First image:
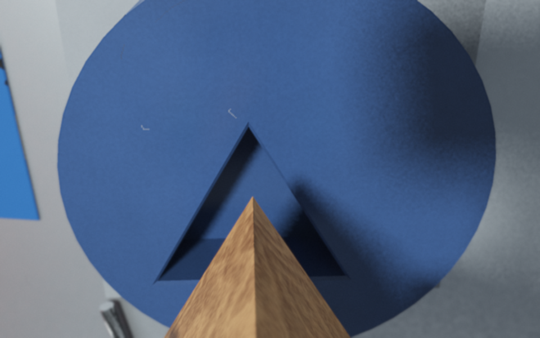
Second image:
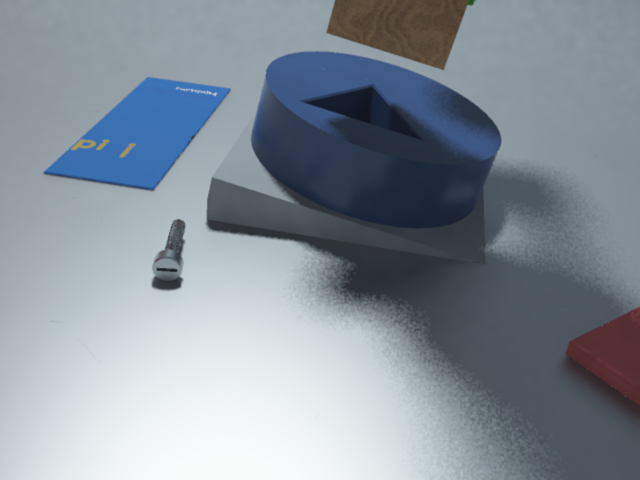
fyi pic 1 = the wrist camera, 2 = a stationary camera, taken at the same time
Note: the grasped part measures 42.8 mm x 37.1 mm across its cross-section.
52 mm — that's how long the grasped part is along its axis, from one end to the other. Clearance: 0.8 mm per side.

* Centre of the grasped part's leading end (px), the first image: (255, 311)
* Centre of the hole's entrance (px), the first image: (251, 234)
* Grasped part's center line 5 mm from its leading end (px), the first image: (255, 330)
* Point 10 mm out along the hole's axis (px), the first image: (251, 259)
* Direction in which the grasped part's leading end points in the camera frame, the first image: [-0.04, -0.44, 0.90]
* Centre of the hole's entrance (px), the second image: (365, 107)
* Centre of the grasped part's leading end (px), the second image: (388, 41)
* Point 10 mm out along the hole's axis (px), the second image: (373, 83)
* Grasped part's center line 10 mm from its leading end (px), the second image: (396, 15)
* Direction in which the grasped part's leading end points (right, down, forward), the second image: [-0.25, 0.82, 0.52]
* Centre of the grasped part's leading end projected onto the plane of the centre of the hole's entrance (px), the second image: (367, 108)
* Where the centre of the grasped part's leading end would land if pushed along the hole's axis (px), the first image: (253, 234)

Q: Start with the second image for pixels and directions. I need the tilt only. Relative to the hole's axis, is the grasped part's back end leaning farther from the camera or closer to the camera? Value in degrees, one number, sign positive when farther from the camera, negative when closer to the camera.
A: 0

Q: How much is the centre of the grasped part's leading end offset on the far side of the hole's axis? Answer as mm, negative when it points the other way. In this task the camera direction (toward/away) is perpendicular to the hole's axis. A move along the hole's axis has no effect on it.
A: 0.0

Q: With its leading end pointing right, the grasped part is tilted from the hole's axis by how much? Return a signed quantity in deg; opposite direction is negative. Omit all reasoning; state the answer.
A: 0
